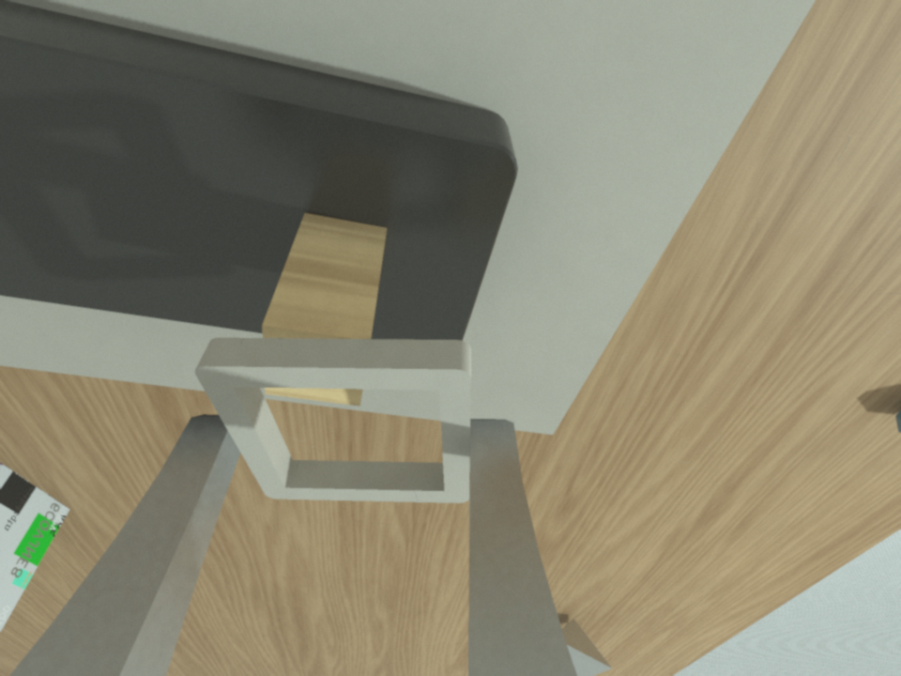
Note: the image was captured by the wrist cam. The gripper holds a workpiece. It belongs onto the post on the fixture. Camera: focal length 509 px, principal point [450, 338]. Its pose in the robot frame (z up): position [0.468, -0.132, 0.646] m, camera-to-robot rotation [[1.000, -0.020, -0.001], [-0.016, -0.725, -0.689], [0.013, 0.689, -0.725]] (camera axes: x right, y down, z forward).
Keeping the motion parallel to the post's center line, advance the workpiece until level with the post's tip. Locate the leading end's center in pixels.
[363, 373]
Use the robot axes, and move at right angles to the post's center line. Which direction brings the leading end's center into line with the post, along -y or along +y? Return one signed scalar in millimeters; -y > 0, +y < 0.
-1.3
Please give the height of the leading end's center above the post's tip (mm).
8.1
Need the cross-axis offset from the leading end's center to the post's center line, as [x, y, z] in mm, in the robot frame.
[-7.2, 1.3, 0.0]
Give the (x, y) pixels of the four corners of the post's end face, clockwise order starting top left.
[262, 325], [370, 341], [360, 406], [265, 394]
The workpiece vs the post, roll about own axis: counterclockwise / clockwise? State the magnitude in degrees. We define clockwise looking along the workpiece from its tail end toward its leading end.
14 degrees counterclockwise
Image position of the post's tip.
[315, 369]
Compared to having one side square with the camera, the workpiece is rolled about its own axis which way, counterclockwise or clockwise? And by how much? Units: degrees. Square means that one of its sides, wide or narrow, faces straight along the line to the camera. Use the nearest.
15 degrees counterclockwise
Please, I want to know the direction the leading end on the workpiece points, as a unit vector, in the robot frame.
[0.05, 0.04, -1.00]
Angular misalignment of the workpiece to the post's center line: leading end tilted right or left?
right
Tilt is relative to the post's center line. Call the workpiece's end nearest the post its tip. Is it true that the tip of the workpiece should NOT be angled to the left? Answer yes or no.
no
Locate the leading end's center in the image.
[357, 415]
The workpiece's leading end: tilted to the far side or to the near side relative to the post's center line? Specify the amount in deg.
3 degrees to the near side
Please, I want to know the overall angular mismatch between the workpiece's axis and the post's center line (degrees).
3
